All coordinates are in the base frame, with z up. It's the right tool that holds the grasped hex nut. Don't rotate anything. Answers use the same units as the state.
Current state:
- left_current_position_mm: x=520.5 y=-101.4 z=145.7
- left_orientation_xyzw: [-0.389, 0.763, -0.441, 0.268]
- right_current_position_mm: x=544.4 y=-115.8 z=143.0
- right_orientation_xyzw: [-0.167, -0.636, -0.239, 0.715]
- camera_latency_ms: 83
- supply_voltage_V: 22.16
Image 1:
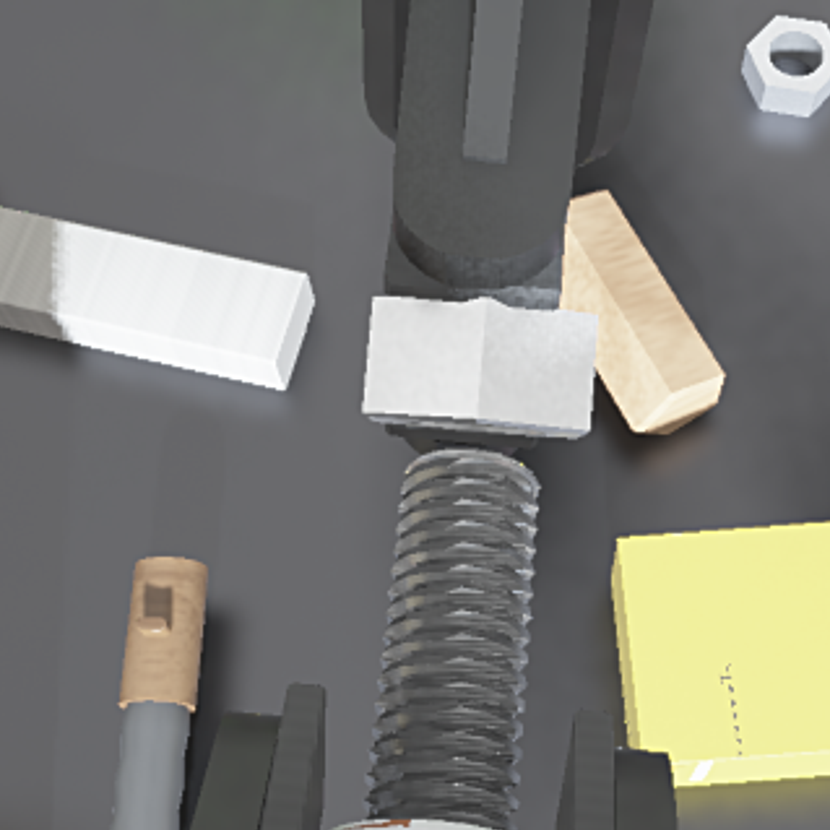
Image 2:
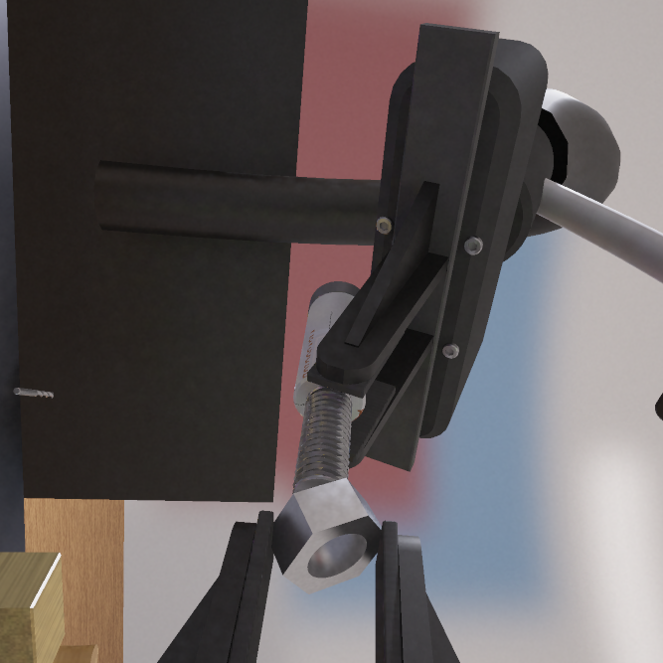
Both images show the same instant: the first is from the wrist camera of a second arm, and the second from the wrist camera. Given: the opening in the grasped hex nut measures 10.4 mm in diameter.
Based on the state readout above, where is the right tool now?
x=544.4 y=-115.8 z=143.0
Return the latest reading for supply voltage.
22.16 V
